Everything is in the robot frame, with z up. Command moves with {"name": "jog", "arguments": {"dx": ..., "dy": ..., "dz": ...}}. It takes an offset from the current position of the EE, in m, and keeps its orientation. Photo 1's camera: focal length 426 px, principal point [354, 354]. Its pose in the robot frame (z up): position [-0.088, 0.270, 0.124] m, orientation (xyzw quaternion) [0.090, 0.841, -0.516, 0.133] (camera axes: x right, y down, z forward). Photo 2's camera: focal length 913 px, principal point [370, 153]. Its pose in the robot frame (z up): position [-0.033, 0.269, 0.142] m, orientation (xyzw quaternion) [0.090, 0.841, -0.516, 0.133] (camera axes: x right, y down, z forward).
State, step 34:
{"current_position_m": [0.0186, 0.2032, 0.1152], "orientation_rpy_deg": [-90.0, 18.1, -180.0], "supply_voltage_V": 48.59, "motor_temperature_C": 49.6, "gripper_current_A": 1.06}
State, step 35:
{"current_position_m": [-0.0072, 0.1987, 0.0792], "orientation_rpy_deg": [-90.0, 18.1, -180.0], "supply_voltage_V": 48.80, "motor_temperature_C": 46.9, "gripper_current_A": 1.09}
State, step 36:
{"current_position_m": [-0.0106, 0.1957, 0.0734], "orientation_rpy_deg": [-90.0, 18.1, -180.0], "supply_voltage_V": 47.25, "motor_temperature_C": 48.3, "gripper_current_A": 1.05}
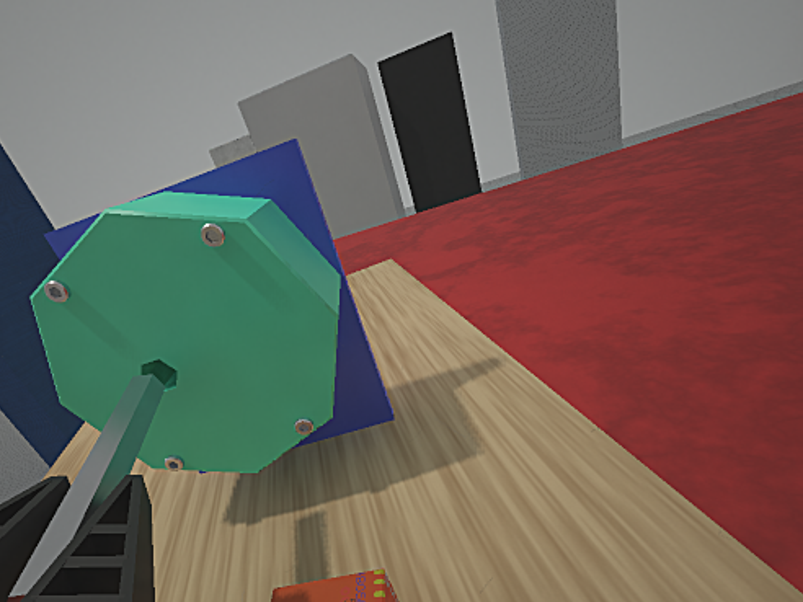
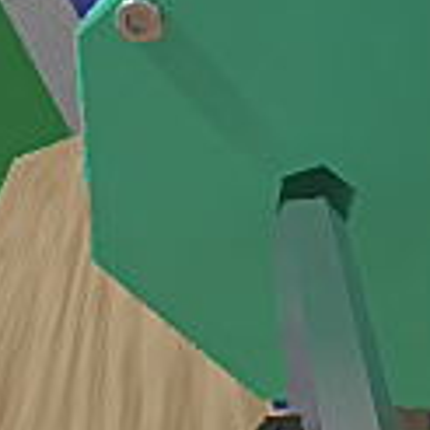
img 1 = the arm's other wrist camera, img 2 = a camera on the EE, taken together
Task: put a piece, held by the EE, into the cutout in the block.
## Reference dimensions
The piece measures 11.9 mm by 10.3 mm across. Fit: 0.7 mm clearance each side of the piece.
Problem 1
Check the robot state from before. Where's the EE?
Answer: [-0.0106, 0.1957, 0.0734]

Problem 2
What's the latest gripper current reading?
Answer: 1.05 A
